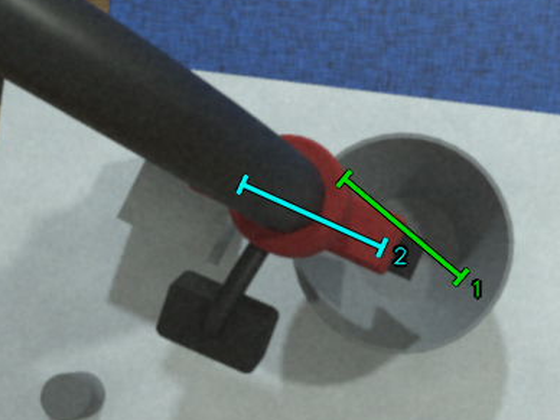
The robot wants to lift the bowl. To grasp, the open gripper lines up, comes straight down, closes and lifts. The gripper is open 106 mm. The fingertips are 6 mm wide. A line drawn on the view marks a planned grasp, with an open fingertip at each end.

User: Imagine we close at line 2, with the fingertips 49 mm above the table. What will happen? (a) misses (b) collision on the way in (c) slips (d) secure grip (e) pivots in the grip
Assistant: e
